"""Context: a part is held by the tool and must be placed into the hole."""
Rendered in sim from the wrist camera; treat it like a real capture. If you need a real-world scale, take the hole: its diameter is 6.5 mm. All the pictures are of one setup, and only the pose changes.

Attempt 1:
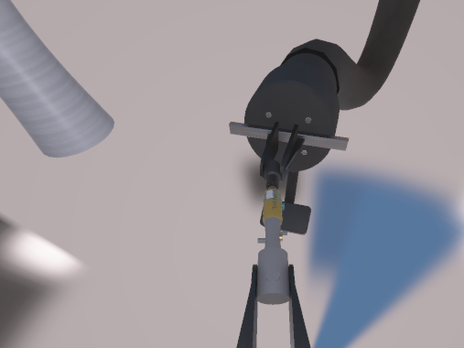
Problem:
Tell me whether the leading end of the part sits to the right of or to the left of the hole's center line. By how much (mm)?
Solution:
0.0 mm
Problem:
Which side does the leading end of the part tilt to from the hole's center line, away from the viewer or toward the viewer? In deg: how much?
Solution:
0°
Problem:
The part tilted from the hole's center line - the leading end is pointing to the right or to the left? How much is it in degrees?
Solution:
0°
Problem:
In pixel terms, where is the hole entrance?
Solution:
(272, 186)
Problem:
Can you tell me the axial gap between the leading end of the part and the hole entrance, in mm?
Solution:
2.5 mm

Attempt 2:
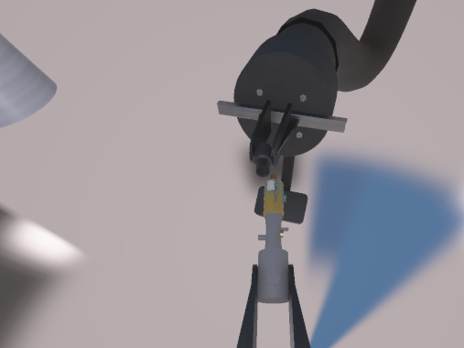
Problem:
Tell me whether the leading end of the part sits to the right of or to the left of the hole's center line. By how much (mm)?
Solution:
Right, 7.6 mm
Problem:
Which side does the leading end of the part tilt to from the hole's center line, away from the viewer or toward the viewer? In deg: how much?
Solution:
Toward, 8°
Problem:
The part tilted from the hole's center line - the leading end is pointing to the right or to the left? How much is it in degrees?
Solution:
Right, 1°
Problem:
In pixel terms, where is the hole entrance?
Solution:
(262, 171)
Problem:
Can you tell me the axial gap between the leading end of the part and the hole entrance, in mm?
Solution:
0.9 mm

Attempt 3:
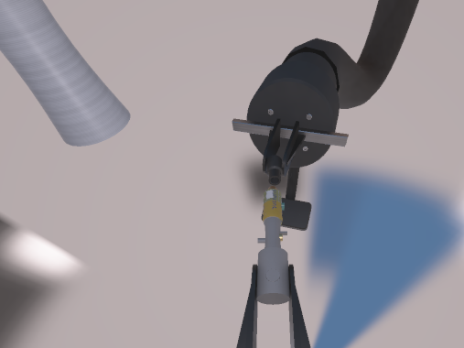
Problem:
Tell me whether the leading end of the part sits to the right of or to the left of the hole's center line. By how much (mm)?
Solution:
Left, 1.7 mm
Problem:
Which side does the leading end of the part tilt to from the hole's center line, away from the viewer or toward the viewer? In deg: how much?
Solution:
0°
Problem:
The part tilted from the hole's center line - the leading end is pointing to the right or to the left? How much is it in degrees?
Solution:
0°
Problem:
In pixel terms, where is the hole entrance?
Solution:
(274, 180)
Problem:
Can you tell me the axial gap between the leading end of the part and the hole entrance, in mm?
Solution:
11.1 mm

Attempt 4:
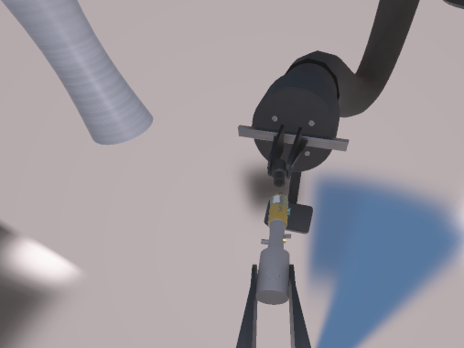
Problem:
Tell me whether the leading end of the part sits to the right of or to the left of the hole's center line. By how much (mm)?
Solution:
Right, 0.1 mm
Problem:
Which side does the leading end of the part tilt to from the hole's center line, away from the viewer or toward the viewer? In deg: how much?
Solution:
Away, 3°
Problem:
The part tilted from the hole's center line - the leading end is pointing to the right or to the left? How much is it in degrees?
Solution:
Right, 4°
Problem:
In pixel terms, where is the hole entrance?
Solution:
(279, 182)
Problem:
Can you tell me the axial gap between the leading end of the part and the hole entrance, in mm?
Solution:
17.3 mm

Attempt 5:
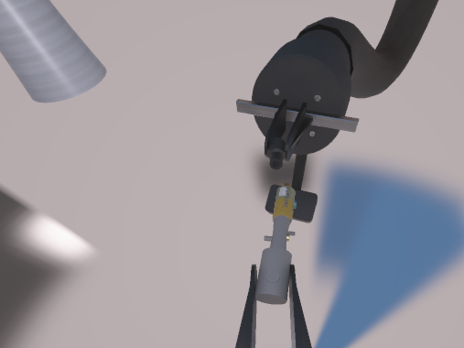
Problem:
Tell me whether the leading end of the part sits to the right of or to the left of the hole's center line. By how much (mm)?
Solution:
Right, 8.5 mm
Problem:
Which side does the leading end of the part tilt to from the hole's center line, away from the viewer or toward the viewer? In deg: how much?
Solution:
Toward, 2°
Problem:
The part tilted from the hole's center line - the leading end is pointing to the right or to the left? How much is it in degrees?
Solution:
Right, 5°
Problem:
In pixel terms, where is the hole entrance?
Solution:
(276, 164)
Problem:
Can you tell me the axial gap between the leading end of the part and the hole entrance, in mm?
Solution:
12.2 mm

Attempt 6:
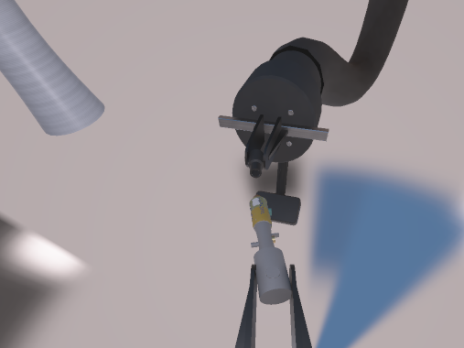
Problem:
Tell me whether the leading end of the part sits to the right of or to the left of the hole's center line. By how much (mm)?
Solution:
Right, 2.0 mm
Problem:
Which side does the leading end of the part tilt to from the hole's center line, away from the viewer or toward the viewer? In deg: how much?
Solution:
Away, 8°
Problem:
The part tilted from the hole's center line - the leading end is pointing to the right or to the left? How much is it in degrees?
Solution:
Left, 8°
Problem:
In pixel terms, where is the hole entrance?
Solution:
(255, 173)
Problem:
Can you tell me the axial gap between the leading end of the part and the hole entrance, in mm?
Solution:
24.1 mm

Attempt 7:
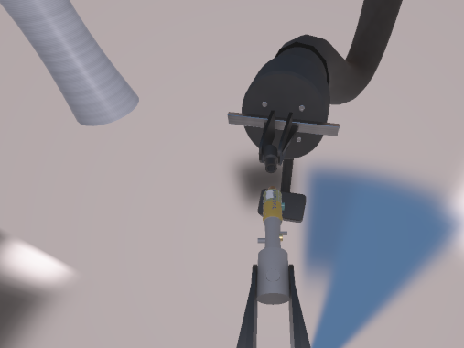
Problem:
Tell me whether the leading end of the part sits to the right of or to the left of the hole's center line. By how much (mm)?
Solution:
0.0 mm
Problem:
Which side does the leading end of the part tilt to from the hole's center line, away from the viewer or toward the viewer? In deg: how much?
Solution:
0°
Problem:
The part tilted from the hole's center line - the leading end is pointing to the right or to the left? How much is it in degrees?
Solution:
Right, 2°
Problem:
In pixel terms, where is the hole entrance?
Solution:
(271, 168)
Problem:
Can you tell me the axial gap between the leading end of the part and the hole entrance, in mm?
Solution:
25.1 mm

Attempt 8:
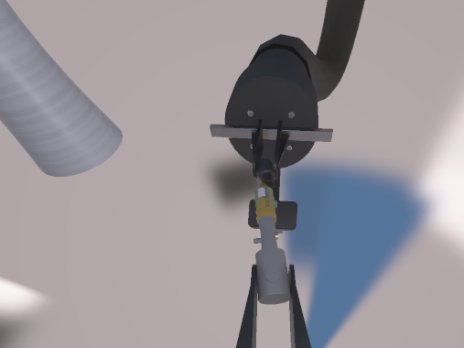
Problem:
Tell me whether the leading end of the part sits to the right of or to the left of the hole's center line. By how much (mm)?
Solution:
Left, 4.2 mm
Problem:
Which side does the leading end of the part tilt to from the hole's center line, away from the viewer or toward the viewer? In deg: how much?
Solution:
Toward, 2°
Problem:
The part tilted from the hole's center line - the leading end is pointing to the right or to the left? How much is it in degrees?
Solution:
Right, 5°
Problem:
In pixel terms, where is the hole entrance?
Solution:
(268, 185)
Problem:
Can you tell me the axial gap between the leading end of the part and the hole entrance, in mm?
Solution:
0.4 mm
